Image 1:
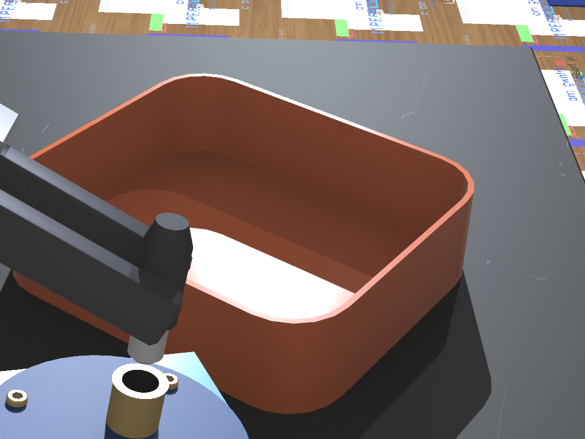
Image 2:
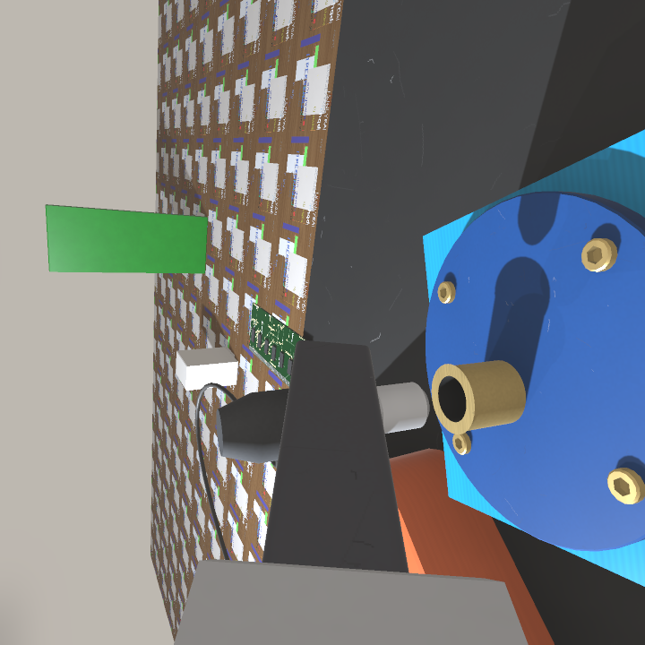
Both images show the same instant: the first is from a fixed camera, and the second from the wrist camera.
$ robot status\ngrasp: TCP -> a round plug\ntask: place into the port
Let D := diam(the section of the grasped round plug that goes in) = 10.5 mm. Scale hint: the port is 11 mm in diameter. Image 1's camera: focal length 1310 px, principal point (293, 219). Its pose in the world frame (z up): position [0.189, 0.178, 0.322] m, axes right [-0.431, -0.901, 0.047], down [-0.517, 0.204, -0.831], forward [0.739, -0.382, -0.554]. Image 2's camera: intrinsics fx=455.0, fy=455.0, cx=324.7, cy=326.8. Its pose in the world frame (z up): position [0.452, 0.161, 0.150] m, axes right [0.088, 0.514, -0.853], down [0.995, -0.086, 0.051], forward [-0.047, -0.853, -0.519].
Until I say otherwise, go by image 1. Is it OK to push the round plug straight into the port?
Yes. It's lined up and straight, so guide it straight in.
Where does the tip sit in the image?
(144, 356)
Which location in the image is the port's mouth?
(140, 381)
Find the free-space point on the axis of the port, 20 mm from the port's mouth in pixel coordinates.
(151, 325)
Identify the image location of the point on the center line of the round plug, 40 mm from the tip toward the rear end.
(168, 239)
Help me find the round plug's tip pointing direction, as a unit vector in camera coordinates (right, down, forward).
[-0.22, 0.85, 0.47]
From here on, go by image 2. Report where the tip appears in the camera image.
(420, 404)
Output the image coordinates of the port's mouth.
(451, 398)
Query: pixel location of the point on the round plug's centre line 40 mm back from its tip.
(249, 428)
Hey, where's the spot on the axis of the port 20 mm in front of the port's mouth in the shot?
(376, 409)
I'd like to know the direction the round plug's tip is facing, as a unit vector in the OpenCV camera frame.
[0.94, -0.06, 0.35]
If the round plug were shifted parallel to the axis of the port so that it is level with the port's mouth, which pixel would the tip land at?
(452, 399)
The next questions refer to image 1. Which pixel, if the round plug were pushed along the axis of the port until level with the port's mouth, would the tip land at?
(139, 380)
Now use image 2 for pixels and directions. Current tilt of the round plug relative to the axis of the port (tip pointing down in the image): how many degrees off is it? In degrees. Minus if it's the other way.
0
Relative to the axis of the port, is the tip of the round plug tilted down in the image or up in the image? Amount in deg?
0 deg
